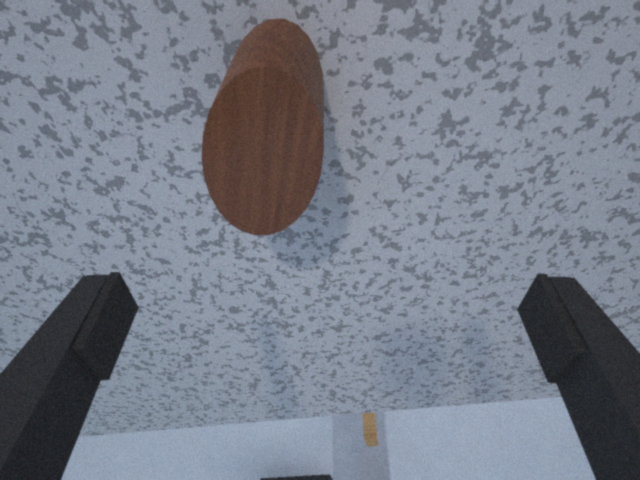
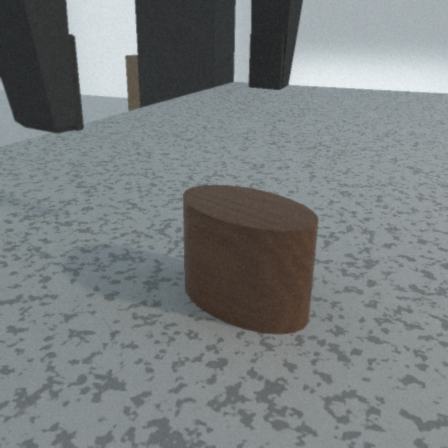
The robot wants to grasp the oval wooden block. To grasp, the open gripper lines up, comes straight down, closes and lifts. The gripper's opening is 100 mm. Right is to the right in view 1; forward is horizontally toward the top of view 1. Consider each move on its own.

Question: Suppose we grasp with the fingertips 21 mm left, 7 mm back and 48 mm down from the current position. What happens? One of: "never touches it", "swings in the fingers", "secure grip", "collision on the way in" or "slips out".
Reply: secure grip

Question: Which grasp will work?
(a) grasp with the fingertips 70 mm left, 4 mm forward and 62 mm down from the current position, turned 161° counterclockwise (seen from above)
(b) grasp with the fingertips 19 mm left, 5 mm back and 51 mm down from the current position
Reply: (b)

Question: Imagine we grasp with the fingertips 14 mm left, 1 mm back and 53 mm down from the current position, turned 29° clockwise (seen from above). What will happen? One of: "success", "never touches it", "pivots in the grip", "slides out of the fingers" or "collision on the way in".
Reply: success

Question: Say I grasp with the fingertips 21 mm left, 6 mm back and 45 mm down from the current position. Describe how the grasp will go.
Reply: It's held firmly, and lifts cleanly.

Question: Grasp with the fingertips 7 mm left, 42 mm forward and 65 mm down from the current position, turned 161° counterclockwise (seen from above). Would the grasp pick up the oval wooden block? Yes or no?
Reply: No

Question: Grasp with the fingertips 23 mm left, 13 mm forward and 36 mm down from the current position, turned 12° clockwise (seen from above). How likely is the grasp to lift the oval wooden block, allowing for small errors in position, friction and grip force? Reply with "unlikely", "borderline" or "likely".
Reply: unlikely

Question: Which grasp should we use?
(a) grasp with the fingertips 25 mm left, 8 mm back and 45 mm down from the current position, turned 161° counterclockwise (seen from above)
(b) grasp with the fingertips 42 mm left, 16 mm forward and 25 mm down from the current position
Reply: (a)

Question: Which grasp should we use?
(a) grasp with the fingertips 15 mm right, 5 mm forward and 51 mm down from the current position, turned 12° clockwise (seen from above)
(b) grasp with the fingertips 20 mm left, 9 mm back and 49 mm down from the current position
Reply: (b)
